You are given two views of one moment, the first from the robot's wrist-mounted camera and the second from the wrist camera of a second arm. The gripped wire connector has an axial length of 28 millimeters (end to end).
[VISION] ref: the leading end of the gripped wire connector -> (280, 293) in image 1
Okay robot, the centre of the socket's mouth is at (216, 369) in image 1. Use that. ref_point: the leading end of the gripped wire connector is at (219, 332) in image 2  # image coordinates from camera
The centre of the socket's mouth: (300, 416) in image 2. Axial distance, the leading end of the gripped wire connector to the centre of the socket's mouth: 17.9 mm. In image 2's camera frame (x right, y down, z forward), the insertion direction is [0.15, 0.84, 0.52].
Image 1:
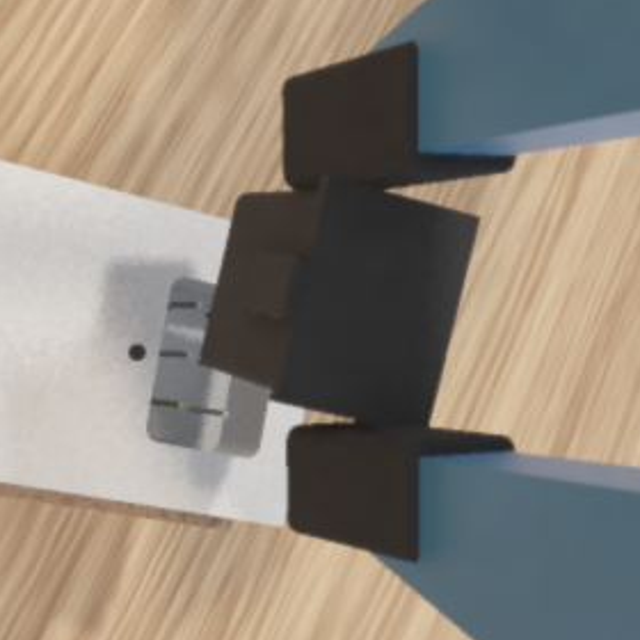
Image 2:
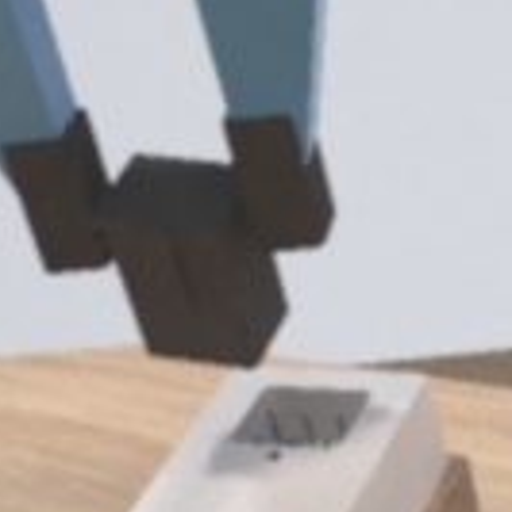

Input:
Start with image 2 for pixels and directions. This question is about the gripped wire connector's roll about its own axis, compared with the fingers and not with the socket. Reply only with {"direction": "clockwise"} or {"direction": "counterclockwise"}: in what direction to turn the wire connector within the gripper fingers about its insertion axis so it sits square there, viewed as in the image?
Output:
{"direction": "counterclockwise"}
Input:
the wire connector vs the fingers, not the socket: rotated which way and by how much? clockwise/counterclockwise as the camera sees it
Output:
clockwise, 14°
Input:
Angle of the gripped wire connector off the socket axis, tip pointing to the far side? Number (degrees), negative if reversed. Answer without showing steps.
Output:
11
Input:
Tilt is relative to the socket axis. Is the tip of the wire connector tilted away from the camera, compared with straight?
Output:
Yes
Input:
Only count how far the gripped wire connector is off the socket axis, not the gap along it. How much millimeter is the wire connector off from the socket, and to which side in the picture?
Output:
8.4 mm to the left
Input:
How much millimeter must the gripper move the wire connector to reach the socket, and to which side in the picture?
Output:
8.4 mm to the right
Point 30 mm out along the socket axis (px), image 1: (345, 377)
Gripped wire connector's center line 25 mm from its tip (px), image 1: (365, 306)
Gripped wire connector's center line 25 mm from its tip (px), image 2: (180, 209)
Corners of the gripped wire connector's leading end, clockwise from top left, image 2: (183, 293), (293, 307), (256, 372), (143, 357)
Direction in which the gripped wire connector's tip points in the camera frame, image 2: [0.10, 0.74, 0.66]
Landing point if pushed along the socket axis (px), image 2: (247, 424)
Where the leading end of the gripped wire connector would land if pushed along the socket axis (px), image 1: (208, 295)
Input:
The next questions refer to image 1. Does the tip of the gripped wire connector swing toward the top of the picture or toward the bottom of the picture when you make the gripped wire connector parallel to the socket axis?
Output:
Down
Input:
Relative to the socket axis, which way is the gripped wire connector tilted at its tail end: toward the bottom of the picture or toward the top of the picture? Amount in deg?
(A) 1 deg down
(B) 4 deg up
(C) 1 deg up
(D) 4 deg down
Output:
D
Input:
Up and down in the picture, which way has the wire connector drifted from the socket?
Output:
Up
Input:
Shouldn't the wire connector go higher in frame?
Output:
No
